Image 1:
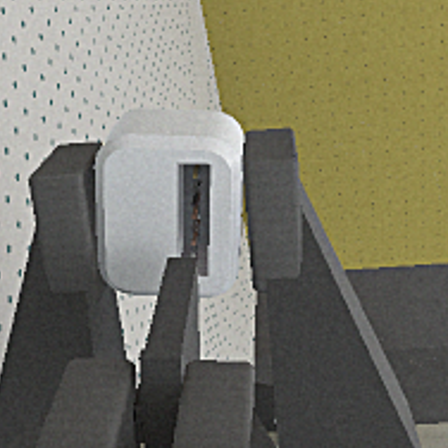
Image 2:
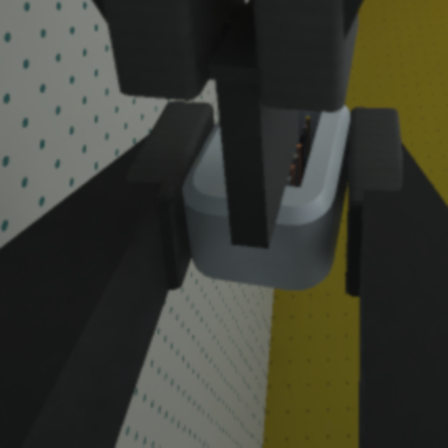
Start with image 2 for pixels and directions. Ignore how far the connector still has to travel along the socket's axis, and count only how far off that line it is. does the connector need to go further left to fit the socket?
no
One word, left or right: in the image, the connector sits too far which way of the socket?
left
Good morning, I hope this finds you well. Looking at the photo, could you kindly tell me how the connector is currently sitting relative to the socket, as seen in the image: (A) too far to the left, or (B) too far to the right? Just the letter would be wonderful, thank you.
A
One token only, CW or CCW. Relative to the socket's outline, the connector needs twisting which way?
CW
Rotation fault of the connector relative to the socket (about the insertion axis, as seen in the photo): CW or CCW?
CCW
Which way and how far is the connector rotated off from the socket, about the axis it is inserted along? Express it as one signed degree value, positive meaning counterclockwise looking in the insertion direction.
+2.0°
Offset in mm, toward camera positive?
14 mm
